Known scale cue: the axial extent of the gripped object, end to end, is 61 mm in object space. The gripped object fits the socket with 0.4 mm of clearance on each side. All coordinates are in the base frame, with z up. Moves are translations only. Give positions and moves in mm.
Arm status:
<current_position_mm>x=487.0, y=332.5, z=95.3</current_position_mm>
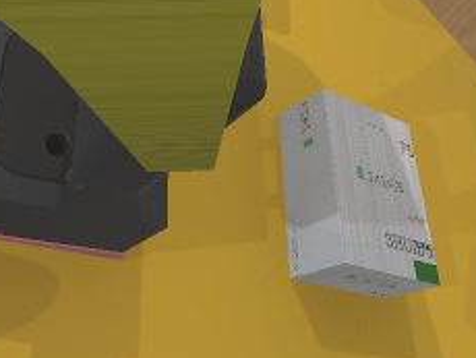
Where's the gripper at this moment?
x=487.0, y=332.5, z=95.3
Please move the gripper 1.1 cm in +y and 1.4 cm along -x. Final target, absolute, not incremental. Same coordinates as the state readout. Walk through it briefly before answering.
Now at x=487.0, y=332.5, z=95.3
Move by x=-14.0, y=11.0, z=0.0
x: 487.0 - 14.0 = 473.0
y: 332.5 + 11.0 = 343.5
z: 95.3 + 0.0 = 95.3
Final answer: x=473.0, y=343.5, z=95.3
